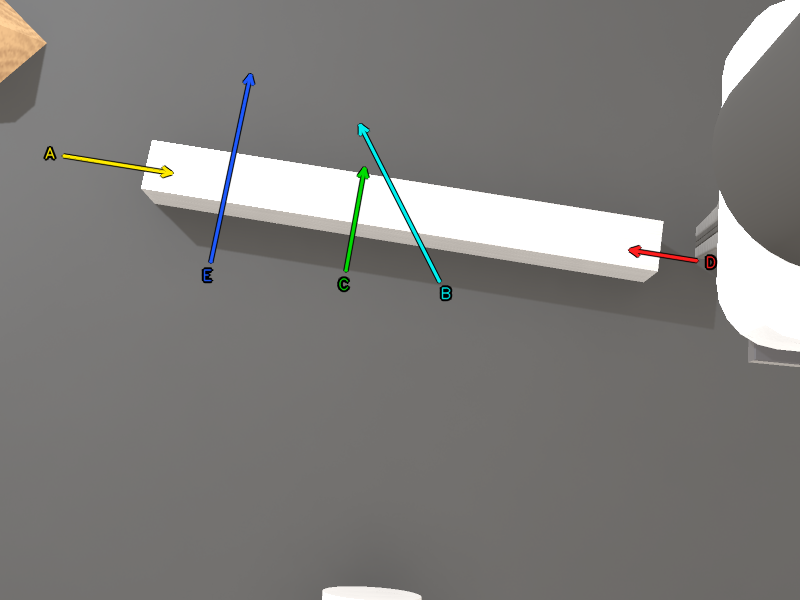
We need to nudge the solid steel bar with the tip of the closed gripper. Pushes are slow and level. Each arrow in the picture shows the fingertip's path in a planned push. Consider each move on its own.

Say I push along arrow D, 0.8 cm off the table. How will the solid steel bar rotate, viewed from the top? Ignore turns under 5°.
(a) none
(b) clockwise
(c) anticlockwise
a

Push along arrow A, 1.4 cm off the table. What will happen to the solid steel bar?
It slides along with almost no turn.
